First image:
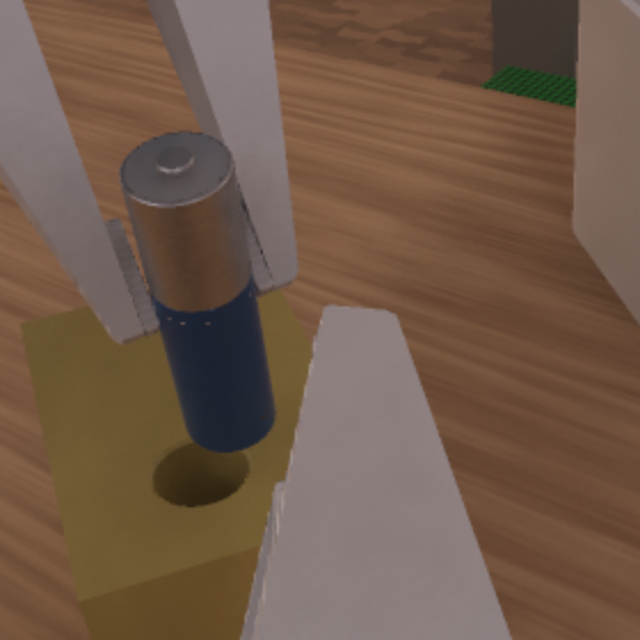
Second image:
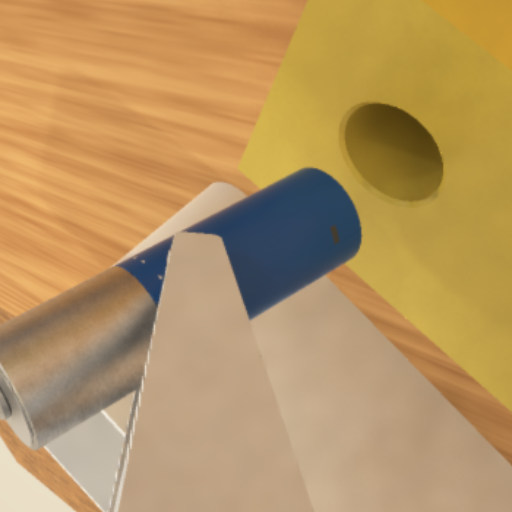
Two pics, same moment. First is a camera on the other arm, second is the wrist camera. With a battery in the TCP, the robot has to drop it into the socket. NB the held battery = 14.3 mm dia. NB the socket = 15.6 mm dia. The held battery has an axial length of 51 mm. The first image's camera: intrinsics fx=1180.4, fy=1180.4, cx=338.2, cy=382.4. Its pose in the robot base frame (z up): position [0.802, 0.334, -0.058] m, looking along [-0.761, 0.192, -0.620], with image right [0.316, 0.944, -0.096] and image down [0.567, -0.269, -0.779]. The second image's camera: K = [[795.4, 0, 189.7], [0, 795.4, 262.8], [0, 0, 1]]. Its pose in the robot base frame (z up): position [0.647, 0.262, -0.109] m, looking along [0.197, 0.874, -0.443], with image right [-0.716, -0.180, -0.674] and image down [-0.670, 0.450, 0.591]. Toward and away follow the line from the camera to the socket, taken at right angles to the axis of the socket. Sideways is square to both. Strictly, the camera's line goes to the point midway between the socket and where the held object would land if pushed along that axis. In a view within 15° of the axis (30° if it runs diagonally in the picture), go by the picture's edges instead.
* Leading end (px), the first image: (230, 417)
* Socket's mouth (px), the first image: (200, 469)
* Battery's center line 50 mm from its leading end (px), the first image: (175, 165)
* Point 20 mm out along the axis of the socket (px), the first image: (177, 372)
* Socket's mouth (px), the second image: (389, 156)
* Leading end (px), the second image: (325, 214)
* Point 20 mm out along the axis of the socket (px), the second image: (299, 241)
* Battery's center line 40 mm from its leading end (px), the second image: (78, 353)
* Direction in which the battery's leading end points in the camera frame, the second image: [0.79, -0.43, 0.43]
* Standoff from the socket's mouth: 9.7 mm
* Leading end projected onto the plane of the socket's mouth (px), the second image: (365, 176)
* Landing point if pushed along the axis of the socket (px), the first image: (240, 463)
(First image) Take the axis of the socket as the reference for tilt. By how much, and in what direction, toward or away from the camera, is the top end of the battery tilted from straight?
11° toward the camera
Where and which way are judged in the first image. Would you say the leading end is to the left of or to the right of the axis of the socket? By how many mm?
Right, 6.4 mm
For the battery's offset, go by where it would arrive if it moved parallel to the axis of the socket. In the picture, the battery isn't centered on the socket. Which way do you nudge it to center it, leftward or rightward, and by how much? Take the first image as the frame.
Leftward, 6.4 mm
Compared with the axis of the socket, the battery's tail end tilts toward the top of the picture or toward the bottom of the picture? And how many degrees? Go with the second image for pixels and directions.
Up, 11°
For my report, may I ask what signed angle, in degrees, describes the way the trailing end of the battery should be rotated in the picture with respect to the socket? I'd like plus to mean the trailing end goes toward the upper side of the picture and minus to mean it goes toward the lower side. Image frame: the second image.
-11°
